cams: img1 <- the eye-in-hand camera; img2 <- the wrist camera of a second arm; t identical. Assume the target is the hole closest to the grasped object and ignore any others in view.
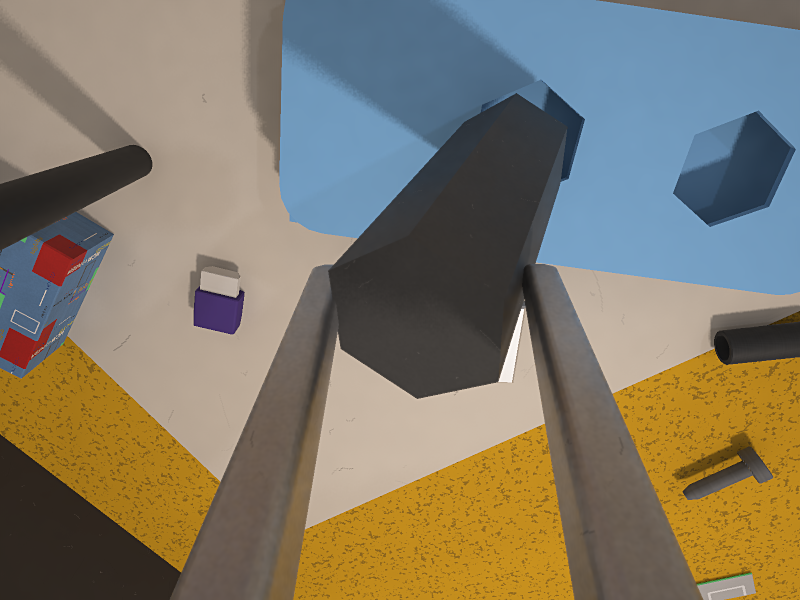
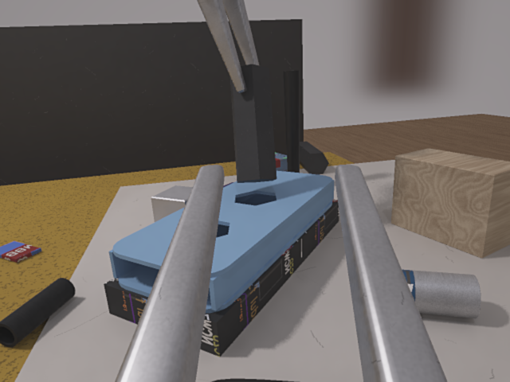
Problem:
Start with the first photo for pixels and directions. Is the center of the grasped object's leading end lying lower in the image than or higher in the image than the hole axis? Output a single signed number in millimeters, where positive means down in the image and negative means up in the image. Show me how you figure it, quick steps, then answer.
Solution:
Tip at [512, 153], hole at [526, 142]
Gap along the axis ≈ 12.7 mm
Pushed straight in, it lands at [506, 146]
Its miss has a component of 3.5 px down in the image
Scale that way ≈ 3.01 px/mm
Offset = 3.5 / 3.01 = 1.2 mm
Final answer: +1.2
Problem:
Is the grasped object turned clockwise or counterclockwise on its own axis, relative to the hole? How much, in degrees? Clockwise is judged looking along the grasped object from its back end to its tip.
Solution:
Counterclockwise, 9°
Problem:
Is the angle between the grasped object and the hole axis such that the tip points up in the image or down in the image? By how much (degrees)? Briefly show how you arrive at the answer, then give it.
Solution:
Tip at [512, 153]
50 mm back along its center line: [474, 219]
If it were straight, that would be at [545, 193]
The difference has a component of 30.9 px down in the image
At about 4.06 px/mm, that's 30.9 / 4.06 = 7.6 mm
Its back end leans asin(7.6 / 50) = 9° that way, so its tip points up in the image
Final answer: Up, 9°
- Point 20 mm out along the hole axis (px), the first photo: [538, 153]
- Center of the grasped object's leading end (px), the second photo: [256, 181]
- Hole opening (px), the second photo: [255, 197]
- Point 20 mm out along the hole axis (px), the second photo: [254, 175]
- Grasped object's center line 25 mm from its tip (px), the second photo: [254, 152]
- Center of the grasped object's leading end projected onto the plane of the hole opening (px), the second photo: [257, 195]
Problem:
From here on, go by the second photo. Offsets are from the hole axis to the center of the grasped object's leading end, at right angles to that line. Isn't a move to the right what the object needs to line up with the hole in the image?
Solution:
No
